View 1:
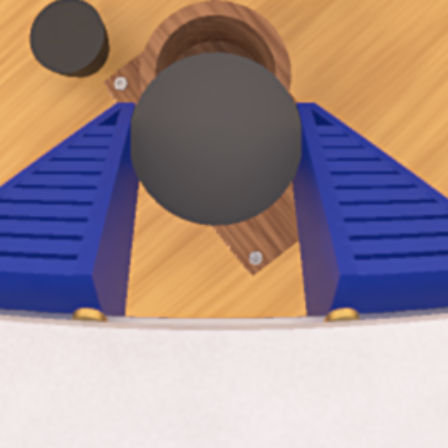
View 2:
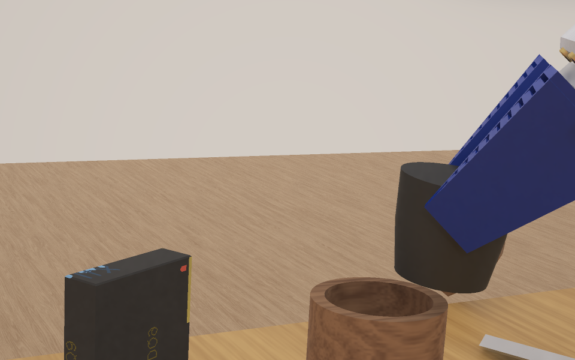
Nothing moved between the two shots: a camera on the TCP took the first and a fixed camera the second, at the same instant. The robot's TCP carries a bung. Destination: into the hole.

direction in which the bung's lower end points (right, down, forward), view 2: [-0.15, 0.96, 0.23]
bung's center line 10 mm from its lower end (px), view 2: (446, 243)
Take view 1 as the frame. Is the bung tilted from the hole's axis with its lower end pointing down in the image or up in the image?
up
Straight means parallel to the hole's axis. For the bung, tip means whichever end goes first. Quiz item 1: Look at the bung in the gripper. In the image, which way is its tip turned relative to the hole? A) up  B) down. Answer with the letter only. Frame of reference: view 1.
A
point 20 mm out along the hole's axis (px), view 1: (215, 57)
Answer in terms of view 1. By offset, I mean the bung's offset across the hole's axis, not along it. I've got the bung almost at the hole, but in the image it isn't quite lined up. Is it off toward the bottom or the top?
bottom
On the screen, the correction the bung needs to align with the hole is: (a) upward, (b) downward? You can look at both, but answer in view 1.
(a) upward
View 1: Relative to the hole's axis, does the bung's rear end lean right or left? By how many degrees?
1° left
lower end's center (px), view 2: (440, 275)
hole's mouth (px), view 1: (215, 72)
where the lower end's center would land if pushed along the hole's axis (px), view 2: (437, 304)
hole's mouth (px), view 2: (378, 297)
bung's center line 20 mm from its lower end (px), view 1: (216, 138)
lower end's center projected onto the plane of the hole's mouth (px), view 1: (217, 137)
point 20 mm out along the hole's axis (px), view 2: (383, 233)
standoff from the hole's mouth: 9.0 mm
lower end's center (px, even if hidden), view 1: (217, 135)
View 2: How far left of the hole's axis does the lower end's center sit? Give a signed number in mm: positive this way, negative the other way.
-17.6
